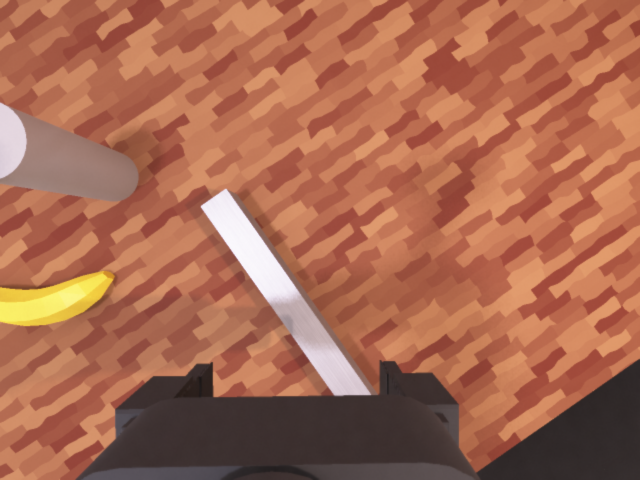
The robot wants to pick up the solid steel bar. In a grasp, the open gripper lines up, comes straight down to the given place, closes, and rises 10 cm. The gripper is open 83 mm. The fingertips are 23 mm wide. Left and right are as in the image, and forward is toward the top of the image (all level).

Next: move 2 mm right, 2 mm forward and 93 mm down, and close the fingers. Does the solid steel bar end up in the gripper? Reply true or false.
false

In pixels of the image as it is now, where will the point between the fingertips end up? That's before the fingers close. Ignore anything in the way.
(307, 323)

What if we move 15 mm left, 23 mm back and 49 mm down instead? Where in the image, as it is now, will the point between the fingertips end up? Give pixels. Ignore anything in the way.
(279, 379)

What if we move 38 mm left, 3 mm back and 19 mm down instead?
(232, 372)

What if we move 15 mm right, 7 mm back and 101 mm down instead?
(321, 330)

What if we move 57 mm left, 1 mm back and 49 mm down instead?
(215, 348)

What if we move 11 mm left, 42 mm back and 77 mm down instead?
(288, 386)

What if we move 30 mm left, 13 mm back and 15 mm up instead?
(227, 430)

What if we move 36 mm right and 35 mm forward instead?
(368, 314)

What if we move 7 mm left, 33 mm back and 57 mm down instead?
(292, 387)
